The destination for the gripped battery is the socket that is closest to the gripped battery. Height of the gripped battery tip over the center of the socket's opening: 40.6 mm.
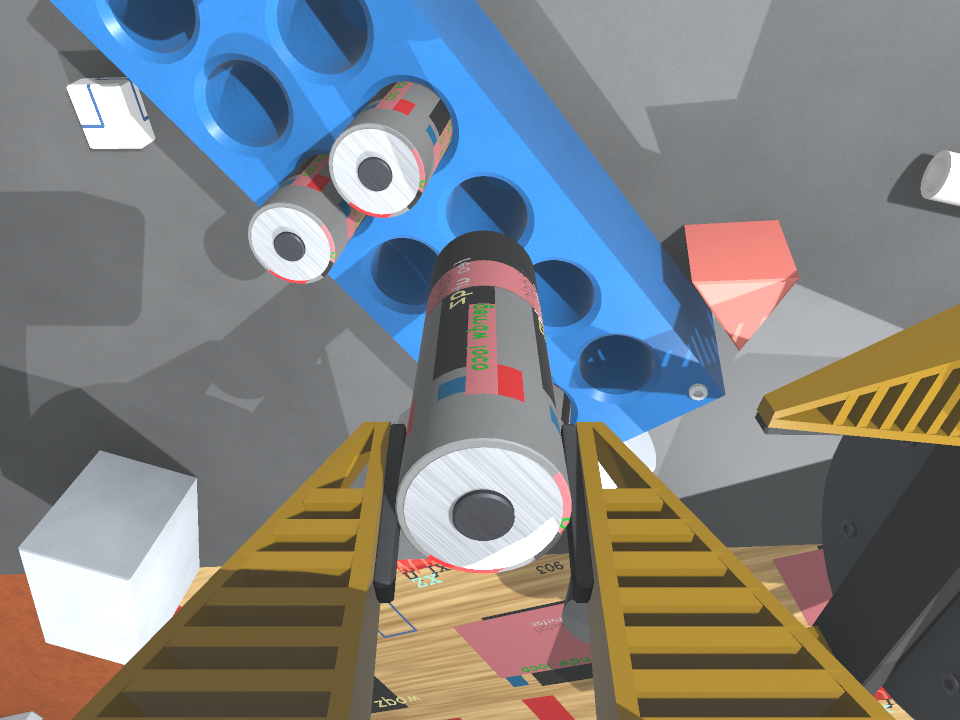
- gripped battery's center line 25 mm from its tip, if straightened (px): [460, 350]
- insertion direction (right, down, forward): [0.16, -0.59, 0.79]
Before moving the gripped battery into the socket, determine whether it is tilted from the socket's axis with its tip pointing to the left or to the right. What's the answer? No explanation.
left
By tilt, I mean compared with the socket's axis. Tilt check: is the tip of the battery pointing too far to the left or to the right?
left
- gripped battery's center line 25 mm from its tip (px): [483, 335]
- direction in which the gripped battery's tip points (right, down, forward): [0.00, -0.49, 0.87]
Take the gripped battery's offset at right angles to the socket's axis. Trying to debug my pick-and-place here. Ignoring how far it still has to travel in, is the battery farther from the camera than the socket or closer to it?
Closer
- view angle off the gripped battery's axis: 23.2°
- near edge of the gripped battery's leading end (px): [498, 231]
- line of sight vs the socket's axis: 27.5°
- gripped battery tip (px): [483, 278]
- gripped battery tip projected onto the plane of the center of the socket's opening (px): [509, 196]
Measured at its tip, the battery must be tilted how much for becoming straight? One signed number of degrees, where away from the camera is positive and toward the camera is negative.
-10.0°
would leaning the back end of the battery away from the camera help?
yes
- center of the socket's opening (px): [485, 218]
